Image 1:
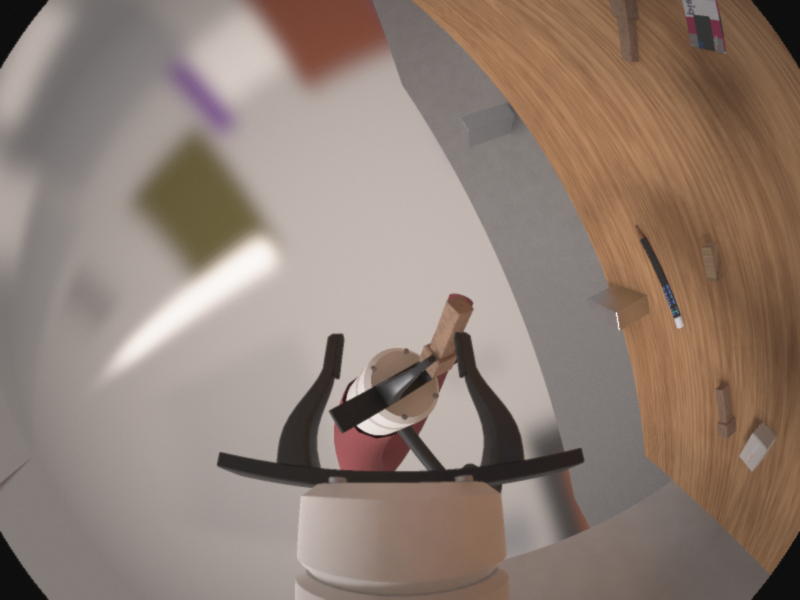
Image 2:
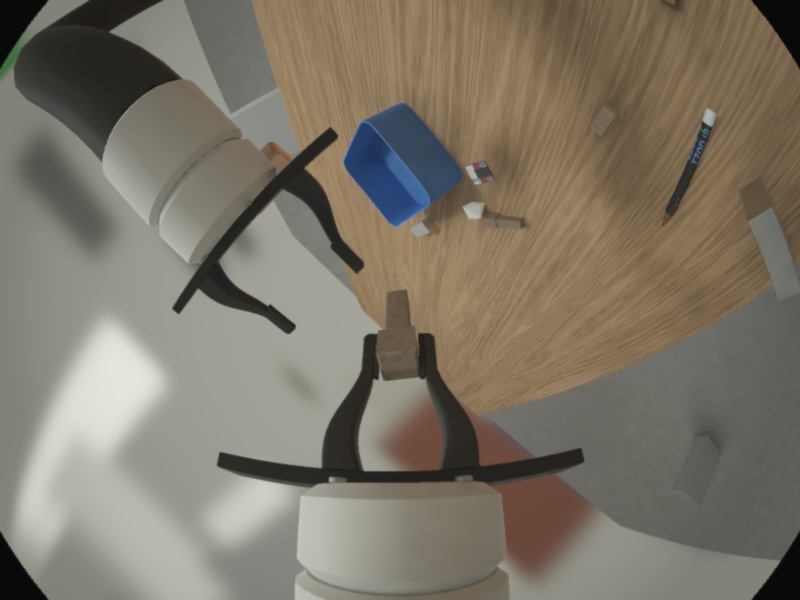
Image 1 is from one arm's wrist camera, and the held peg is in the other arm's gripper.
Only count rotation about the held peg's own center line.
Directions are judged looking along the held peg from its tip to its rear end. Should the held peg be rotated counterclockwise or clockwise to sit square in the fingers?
counterclockwise
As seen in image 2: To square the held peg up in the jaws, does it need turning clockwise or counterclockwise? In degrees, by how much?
clockwise, 8°
